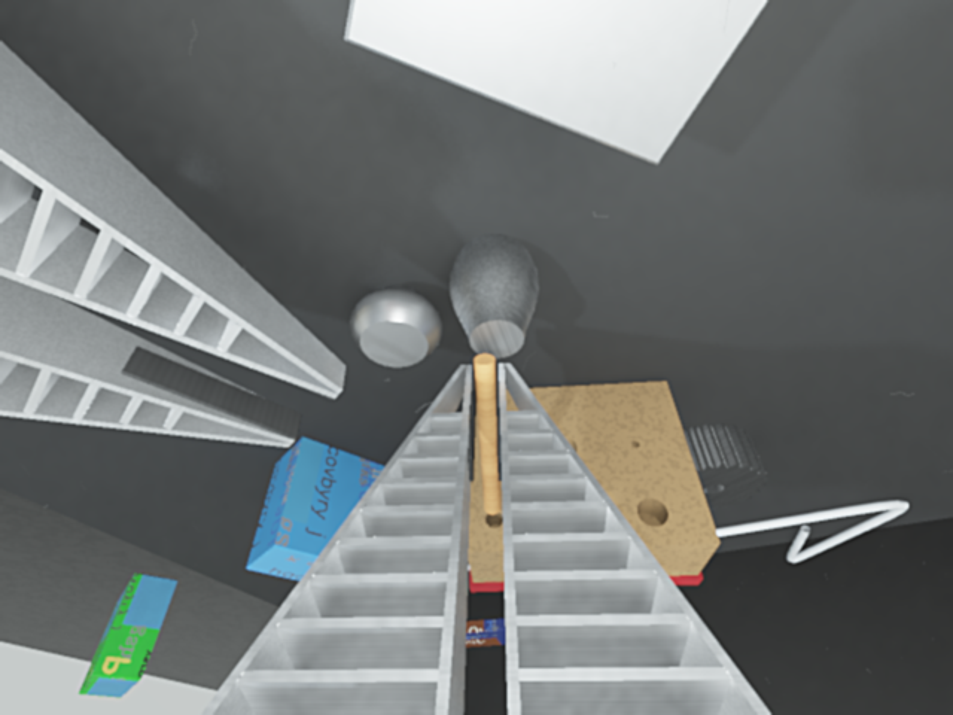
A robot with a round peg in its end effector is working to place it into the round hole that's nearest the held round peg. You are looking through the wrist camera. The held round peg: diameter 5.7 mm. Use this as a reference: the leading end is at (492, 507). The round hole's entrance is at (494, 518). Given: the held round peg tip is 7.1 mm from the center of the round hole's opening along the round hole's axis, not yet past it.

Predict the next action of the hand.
Swing the round peg's back end 2 deg left and 16 deg closer to the camera, pivoting on its leading end. Move the round peg 0.5 mm closer to the camera. Then slide it straight in.
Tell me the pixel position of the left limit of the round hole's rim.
(485, 519)
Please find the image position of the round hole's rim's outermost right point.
(503, 517)
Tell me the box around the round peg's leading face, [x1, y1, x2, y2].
[484, 501, 501, 514]
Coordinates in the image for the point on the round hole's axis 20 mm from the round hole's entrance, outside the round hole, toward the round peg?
(491, 490)
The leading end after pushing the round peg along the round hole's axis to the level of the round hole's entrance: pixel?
(493, 517)
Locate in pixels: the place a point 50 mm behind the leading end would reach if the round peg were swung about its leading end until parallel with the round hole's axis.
(483, 419)
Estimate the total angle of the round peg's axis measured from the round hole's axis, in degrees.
16 deg
